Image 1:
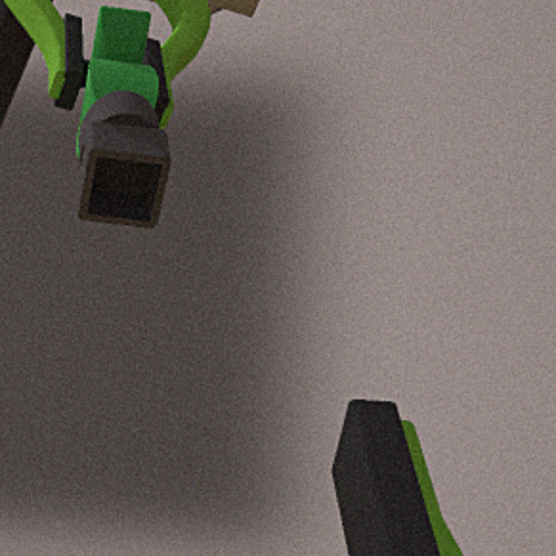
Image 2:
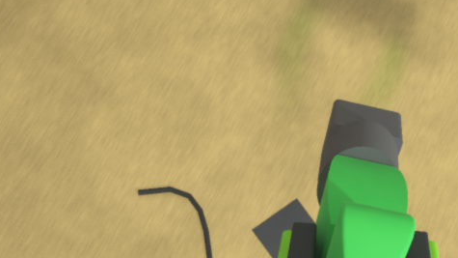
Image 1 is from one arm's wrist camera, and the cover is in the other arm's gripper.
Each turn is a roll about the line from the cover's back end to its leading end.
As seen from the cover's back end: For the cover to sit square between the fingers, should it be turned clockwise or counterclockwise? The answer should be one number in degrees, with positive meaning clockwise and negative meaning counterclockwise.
-9.5

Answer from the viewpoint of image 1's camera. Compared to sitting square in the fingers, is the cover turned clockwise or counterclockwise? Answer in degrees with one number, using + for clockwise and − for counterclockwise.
-9.5

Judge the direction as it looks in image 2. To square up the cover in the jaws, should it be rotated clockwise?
no

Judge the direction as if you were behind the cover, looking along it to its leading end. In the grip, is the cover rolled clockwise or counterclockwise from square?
clockwise
